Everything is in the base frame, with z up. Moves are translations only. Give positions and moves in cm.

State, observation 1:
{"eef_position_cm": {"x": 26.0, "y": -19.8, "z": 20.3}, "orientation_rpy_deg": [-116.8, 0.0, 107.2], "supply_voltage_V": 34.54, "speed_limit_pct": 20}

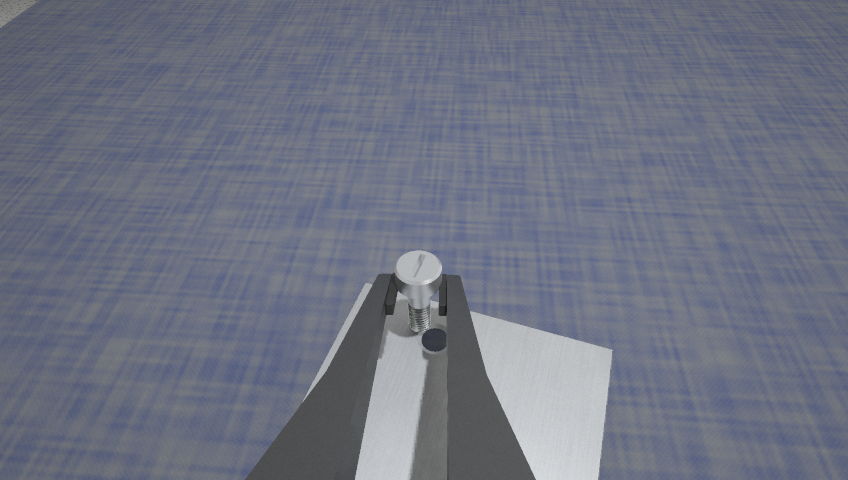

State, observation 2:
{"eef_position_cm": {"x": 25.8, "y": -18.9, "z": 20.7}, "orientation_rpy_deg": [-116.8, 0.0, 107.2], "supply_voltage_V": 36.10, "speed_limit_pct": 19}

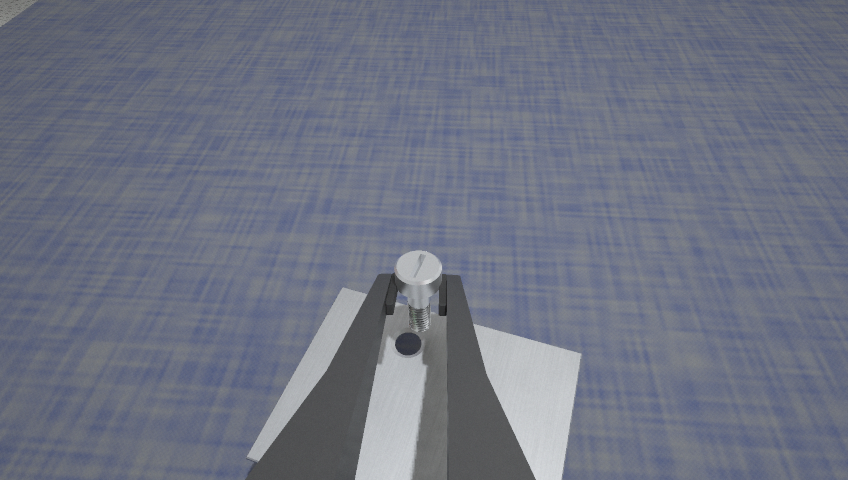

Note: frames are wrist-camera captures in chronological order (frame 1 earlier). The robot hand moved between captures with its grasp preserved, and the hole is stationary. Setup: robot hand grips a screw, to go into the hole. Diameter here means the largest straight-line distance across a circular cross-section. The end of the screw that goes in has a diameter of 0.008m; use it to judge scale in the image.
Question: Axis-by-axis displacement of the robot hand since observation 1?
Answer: {"x": -0.2, "y": 0.9, "z": 0.4}
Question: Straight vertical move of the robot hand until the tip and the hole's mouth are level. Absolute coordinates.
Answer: {"x": 25.8, "y": -18.9, "z": 20.1}
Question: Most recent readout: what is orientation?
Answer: [-116.8, 0.0, 107.2]
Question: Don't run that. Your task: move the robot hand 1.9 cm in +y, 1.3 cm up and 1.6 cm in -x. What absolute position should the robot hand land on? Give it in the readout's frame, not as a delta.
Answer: {"x": 24.2, "y": -17.0, "z": 22.0}
